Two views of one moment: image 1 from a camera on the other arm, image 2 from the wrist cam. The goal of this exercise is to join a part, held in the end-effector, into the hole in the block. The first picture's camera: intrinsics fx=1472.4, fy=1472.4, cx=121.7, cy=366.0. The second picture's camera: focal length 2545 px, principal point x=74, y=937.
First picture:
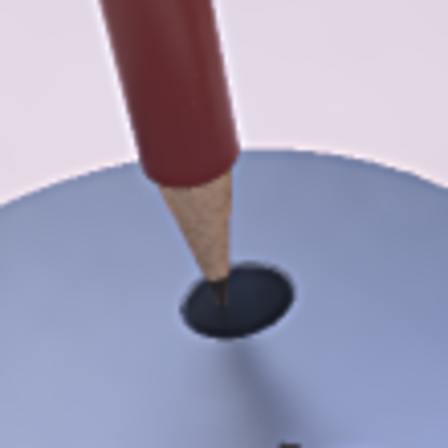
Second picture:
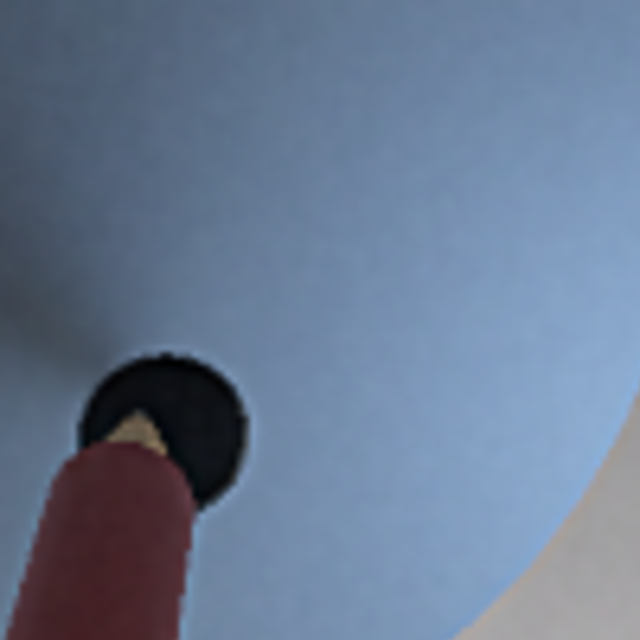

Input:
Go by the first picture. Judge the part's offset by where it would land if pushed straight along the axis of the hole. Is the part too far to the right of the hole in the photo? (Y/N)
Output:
N

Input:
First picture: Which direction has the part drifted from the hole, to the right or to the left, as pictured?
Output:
It has drifted to the left.

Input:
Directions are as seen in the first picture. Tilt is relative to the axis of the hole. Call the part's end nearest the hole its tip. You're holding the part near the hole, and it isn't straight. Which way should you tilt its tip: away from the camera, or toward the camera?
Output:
toward

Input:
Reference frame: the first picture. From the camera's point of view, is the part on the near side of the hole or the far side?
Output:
The near side.

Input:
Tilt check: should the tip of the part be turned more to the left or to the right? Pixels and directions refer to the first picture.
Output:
right
